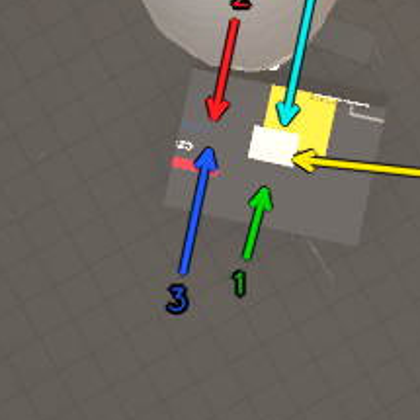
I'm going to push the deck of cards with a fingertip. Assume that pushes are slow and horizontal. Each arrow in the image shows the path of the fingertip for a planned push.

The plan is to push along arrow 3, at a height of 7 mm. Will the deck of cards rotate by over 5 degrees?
Yes
